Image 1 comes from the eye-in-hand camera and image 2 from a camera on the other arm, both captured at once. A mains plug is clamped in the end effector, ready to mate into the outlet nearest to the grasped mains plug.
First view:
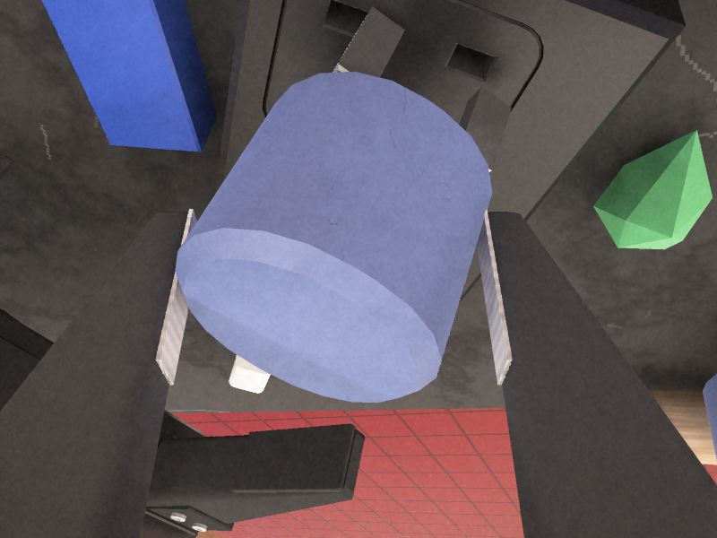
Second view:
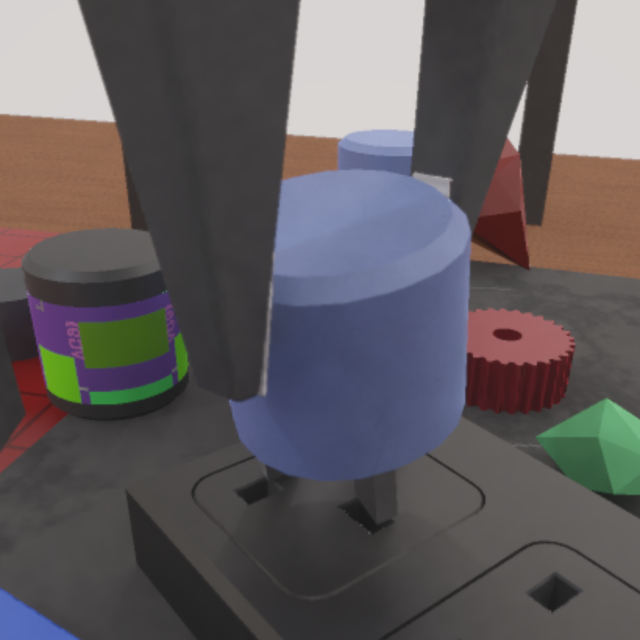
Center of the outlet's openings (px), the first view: (391, 86)
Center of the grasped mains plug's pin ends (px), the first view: (409, 99)
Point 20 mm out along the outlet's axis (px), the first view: (377, 163)
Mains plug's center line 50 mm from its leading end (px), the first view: (302, 328)
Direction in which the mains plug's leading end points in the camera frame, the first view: [0.33, -0.77, 0.55]
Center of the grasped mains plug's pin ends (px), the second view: (356, 479)
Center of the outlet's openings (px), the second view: (339, 493)
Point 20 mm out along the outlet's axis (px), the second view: (341, 396)
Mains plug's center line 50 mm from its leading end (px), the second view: (332, 228)
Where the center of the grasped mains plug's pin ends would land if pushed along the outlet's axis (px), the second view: (356, 486)
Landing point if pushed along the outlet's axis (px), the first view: (409, 94)
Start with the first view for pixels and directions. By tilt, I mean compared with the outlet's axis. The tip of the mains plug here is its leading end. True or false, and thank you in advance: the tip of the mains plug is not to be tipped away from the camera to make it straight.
False
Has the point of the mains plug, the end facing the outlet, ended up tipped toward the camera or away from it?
Toward the camera
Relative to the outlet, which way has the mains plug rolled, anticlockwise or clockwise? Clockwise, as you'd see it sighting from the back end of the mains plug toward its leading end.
Clockwise
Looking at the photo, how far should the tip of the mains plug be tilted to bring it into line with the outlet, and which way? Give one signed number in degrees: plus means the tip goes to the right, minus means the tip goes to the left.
-11°
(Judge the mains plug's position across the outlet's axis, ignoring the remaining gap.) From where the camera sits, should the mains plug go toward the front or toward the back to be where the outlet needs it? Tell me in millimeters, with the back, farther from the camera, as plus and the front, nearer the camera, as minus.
-1 mm
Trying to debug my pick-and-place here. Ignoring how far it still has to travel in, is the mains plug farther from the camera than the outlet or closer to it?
Farther
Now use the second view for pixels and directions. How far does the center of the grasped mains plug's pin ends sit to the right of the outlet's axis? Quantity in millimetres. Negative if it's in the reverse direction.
3
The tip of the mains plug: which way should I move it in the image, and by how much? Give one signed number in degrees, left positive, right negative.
6°
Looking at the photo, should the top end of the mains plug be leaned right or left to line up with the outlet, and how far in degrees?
Right, 6°
